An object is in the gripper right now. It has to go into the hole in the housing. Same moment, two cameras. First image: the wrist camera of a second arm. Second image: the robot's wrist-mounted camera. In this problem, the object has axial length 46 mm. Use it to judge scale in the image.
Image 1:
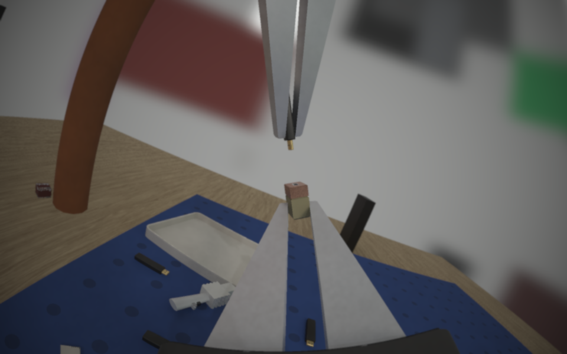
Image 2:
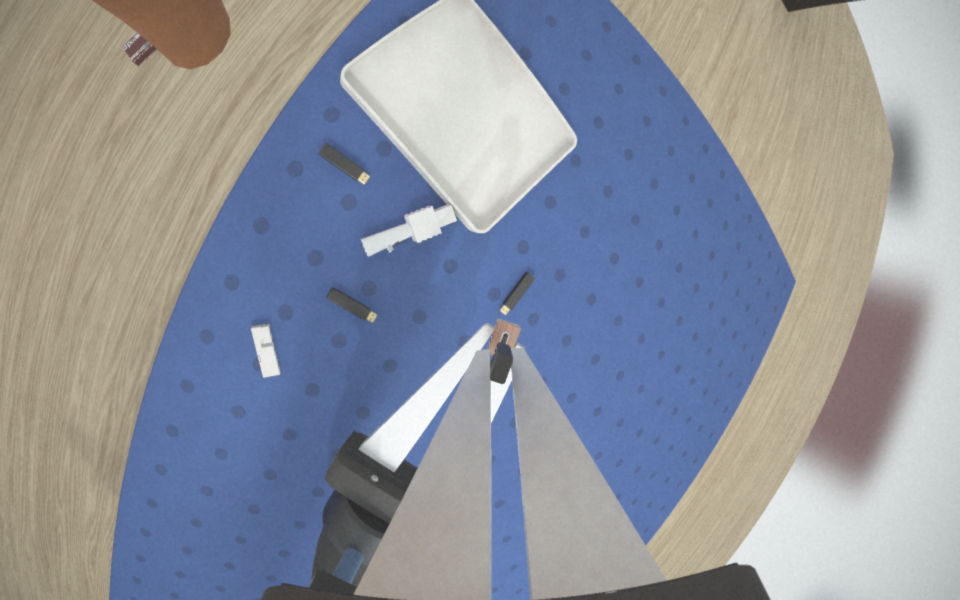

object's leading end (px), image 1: (290, 149)
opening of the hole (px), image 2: (503, 341)
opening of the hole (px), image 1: (295, 184)
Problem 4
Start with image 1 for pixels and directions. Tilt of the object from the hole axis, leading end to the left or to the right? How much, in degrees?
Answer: 0 degrees
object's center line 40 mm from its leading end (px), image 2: (501, 366)
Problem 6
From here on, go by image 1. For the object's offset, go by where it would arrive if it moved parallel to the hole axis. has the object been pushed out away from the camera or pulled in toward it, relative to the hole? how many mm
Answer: pulled in toward the camera, 3.6 mm
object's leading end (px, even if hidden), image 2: (500, 352)
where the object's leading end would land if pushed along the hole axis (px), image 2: (500, 346)
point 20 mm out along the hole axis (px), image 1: (291, 157)
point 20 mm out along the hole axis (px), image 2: (504, 345)
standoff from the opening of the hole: 25.5 mm
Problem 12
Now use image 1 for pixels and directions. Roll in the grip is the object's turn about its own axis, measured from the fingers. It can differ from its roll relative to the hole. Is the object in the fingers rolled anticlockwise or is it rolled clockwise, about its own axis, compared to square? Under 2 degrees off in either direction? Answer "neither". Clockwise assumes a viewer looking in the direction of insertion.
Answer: clockwise
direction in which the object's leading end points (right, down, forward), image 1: [0.13, 0.98, 0.14]
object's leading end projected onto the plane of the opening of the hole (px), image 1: (295, 185)
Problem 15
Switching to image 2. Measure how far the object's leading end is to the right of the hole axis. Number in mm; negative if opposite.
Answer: -2.0
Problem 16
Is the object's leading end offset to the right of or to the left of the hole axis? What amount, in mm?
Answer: left, 2.0 mm
